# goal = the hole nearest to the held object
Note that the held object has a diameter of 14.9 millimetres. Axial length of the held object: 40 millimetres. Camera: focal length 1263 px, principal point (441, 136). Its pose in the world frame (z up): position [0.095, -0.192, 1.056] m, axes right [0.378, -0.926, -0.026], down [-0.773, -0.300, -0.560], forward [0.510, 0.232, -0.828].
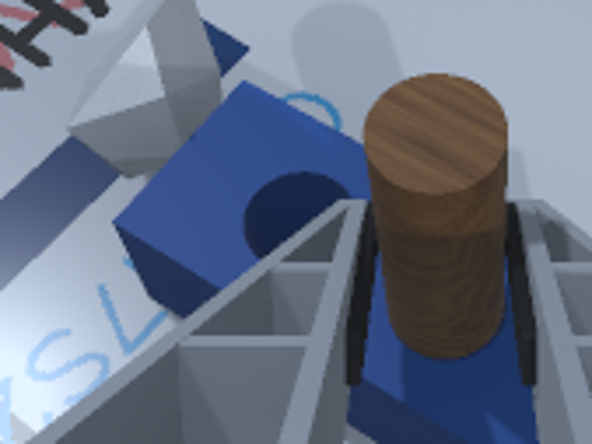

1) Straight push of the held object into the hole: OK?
Yes. It's lined up and straight, so slide it straight in.
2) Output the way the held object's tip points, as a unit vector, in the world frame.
[0.00, 0.00, -1.00]
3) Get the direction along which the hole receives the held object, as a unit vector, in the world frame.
[0.00, 0.00, -1.00]
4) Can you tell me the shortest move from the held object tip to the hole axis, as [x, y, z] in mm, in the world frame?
[0.1, -0.2, 0.0]
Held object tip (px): (445, 305)
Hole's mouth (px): (447, 306)
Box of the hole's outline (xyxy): [387, 253, 507, 361]
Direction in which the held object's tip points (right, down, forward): [0.03, 0.56, 0.83]
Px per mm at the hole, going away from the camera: 7.0
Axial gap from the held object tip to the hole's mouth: 0.2 mm
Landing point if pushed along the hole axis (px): (445, 305)
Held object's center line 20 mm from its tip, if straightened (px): (441, 227)
